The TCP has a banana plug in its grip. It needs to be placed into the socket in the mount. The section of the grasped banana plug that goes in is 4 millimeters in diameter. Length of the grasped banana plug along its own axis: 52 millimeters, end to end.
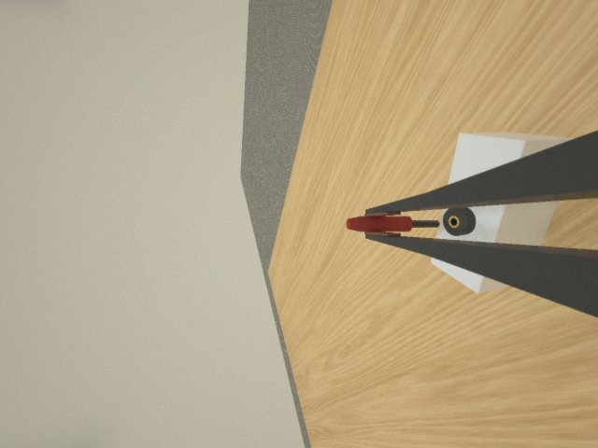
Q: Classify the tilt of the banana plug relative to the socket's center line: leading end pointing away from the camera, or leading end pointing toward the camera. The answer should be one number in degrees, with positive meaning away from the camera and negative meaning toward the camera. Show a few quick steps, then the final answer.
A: Leading end at (438, 224)
50 mm back along its center line: (352, 224)
If it were straight, that would be at (359, 235)
The difference has a component of 6.7 px away from the camera
At about 0.98 px/mm, that's 6.7 / 0.98 = 6.8 mm
Its rear end leans asin(6.8 / 50) = 8° that way, so its leading end points toward the camera
Answer: -8

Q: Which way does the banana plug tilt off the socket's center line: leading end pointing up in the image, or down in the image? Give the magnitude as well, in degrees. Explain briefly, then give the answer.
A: Leading end at (438, 224)
50 mm back along its center line: (352, 224)
If it were straight, that would be at (359, 235)
The difference has a component of 12.7 px up in the image
At about 1.96 px/mm, that's 12.7 / 1.96 = 6.5 mm
Its rear end leans asin(6.5 / 50) = 7° that way, so its leading end points down in the image
Answer: Down, 7 deg

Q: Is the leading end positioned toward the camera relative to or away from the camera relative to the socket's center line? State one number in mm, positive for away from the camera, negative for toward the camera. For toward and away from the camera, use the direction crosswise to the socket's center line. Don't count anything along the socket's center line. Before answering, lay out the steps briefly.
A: Leading end at (438, 224), socket at (453, 221)
Gap along the axis ≈ 7.2 mm
Pushed straight in, it lands at (448, 222)
Its miss has a component of 5.6 px away from the camera
Scale that way ≈ 1.47 px/mm
Offset = 5.6 / 1.47 = 3.8 mm
Answer: 3.8

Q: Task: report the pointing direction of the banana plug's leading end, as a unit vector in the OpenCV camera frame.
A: [0.98, 0.00, 0.18]

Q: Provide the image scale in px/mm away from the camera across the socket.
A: 1.5
